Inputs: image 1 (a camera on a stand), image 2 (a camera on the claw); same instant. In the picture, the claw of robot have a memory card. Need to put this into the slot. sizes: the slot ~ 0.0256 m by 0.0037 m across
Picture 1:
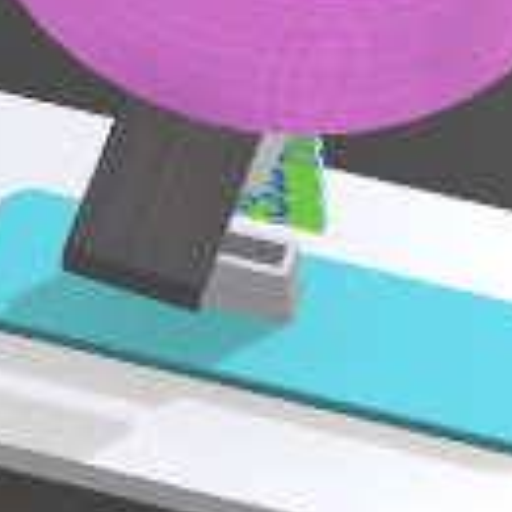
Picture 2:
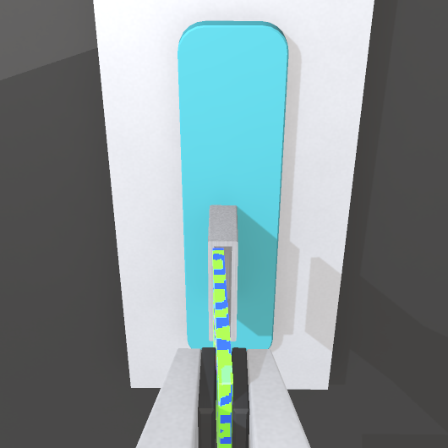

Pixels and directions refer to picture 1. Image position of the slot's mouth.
x=197, y=236

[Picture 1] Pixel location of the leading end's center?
x=243, y=209

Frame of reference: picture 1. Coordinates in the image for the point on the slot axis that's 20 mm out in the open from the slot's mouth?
x=187, y=160

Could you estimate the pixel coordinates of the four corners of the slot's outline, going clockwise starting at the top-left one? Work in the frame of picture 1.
x=115, y=204, x=288, y=245, x=280, y=267, x=106, y=226

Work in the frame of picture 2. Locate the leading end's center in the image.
x=218, y=296

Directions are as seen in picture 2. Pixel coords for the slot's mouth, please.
x=222, y=293

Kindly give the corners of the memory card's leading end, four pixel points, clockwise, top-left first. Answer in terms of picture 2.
x=212, y=247, x=223, y=247, x=223, y=340, x=213, y=340

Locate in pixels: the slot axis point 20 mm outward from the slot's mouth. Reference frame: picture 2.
x=222, y=365

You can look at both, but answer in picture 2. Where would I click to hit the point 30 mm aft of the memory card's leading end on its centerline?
x=225, y=428

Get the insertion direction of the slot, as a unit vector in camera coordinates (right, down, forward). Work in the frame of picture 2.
[0.01, -0.45, 0.89]

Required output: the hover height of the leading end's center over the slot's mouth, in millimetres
8.8 mm

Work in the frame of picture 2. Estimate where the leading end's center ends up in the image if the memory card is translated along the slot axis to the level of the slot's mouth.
x=218, y=268

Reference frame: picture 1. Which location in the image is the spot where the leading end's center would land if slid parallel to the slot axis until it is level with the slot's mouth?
x=247, y=242

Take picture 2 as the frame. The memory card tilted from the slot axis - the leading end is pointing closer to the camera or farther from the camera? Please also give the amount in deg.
0°

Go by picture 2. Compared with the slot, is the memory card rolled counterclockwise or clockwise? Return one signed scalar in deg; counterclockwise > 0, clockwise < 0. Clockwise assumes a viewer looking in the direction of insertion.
0

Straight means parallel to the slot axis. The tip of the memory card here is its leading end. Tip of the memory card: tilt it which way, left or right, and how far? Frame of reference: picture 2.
3° to the right

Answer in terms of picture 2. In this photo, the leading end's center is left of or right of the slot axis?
left

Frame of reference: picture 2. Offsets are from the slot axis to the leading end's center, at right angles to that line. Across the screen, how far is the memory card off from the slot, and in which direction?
1.0 mm to the left

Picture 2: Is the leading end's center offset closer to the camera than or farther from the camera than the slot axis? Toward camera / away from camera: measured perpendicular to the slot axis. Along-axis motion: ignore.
closer

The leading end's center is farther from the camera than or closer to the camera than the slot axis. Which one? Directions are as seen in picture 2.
closer

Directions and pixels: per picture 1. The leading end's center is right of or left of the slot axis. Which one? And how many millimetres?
right, 6.8 mm
